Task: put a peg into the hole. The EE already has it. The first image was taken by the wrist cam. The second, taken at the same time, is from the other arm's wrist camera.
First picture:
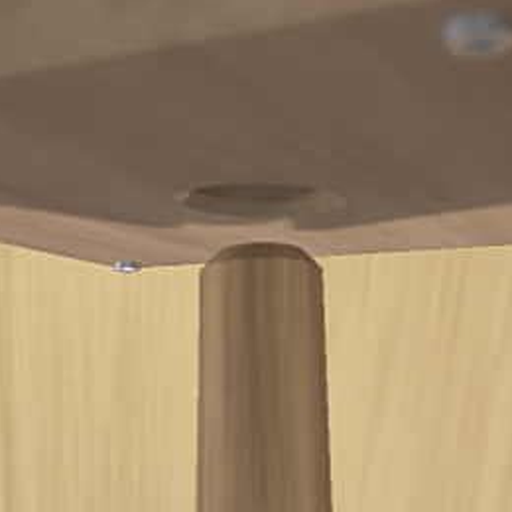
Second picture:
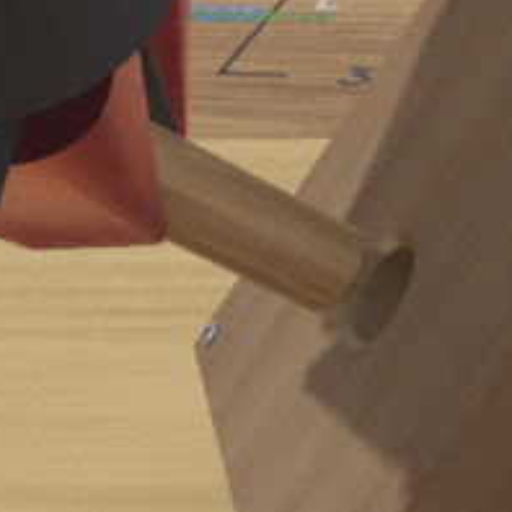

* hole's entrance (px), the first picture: (262, 202)
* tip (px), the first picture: (261, 251)
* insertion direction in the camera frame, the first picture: [0.02, -0.93, 0.37]
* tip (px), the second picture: (345, 275)
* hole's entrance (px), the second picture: (376, 290)
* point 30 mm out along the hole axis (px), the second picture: (189, 200)
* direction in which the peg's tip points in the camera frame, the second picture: [0.72, 0.45, 0.53]
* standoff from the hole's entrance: 5 mm
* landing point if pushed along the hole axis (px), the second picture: (376, 290)
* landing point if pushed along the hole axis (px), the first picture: (262, 202)
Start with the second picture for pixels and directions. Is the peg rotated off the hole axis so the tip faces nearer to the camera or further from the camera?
further
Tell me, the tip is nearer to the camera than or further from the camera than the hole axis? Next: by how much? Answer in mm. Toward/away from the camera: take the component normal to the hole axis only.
0 mm
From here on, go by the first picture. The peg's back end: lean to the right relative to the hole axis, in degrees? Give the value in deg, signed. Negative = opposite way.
1.9
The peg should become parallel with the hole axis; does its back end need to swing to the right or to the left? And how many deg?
1.9° left
